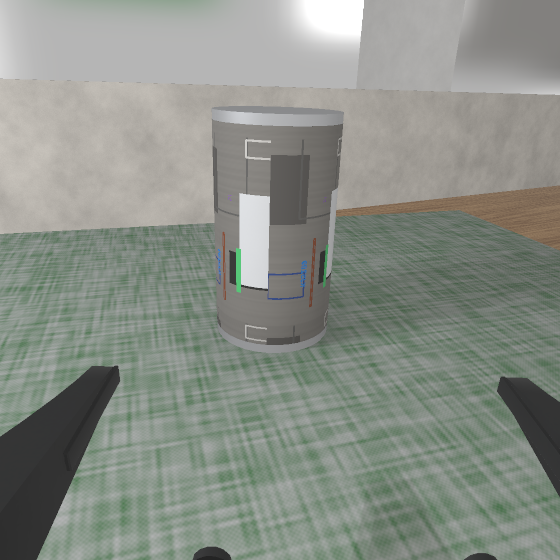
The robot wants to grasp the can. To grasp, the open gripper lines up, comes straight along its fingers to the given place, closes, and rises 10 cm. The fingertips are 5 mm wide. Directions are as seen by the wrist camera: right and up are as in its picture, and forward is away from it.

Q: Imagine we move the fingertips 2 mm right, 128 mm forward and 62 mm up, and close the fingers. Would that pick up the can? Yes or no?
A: Yes
